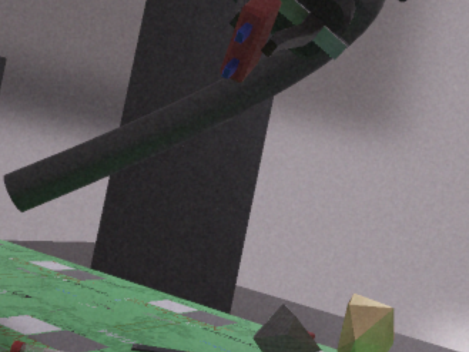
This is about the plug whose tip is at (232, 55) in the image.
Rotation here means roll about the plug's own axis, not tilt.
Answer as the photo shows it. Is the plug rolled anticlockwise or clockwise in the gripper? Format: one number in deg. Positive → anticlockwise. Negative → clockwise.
17
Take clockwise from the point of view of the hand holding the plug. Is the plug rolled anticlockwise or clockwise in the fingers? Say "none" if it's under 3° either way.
clockwise
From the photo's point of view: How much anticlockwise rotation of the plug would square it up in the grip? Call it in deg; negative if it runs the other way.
-17
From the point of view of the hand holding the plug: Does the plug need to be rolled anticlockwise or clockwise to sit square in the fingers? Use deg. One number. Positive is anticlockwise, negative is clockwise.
17
